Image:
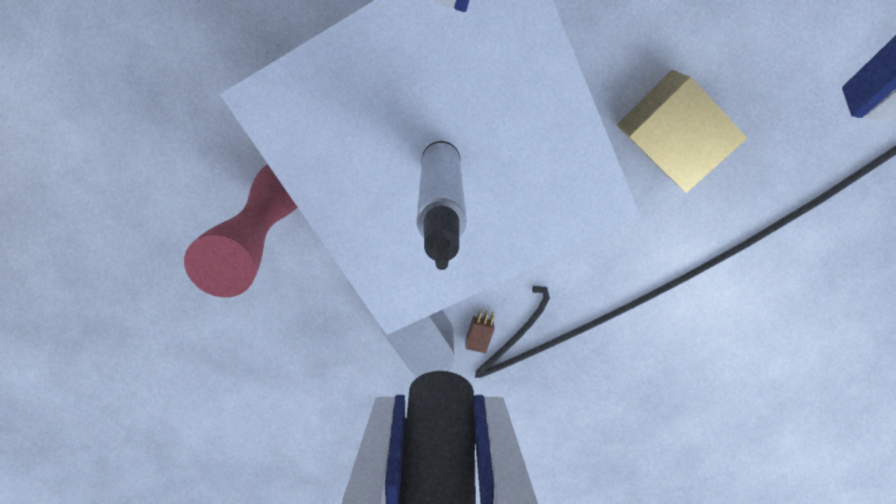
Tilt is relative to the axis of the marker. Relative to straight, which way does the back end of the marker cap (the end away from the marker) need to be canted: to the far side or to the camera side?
Camera side
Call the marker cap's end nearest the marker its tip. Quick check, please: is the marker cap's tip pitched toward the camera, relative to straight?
Yes
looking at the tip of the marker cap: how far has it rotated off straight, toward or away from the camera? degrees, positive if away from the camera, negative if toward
-10°
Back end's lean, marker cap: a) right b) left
b
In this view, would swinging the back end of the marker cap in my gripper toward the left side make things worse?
Yes
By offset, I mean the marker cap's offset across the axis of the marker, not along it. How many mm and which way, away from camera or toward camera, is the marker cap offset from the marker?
26.0 mm away from the camera.
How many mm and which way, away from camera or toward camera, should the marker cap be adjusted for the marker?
26.0 mm toward the camera.
